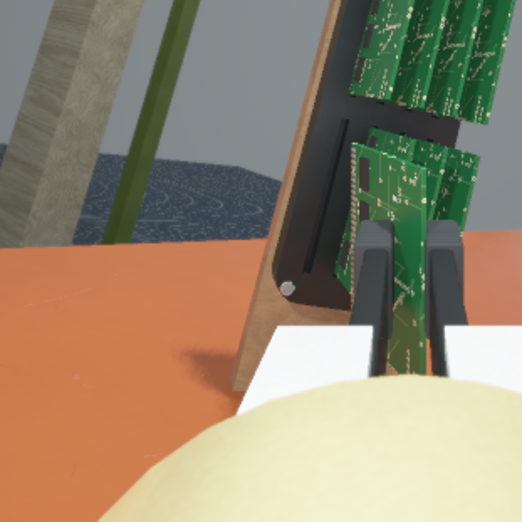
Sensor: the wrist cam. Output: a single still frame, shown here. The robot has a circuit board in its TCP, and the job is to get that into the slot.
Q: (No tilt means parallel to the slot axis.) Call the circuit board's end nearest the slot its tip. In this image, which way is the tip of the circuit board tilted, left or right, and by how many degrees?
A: Left, 4.9 degrees
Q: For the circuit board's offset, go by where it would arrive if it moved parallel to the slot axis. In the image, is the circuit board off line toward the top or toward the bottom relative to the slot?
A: Toward the bottom
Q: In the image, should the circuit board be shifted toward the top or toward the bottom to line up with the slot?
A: Toward the top
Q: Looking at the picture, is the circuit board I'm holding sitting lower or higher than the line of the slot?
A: lower
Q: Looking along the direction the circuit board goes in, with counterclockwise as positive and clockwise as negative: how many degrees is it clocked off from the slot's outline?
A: 15.0°
